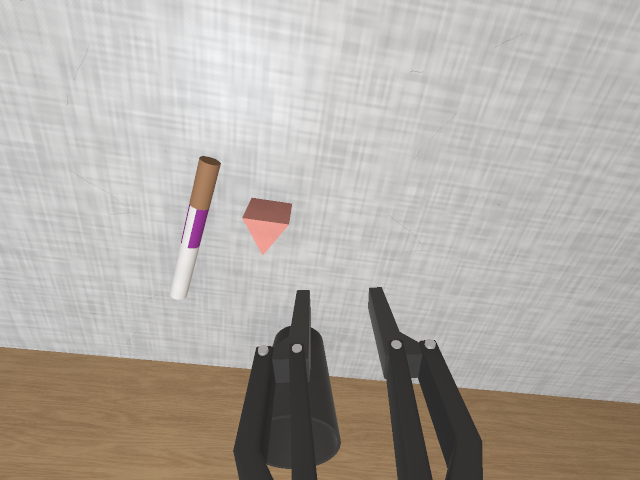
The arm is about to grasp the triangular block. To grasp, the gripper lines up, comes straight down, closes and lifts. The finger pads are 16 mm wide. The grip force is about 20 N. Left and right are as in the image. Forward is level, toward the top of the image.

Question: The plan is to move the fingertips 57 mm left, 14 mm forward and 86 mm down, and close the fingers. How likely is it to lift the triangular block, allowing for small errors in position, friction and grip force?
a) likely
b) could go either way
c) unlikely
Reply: c

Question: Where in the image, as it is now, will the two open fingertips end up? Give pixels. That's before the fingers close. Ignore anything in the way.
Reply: [239, 217] and [282, 215]

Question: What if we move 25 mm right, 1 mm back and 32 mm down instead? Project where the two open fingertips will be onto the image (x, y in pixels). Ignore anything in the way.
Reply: [347, 270] and [397, 268]

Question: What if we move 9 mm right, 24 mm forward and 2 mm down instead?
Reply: [325, 264] and [386, 261]
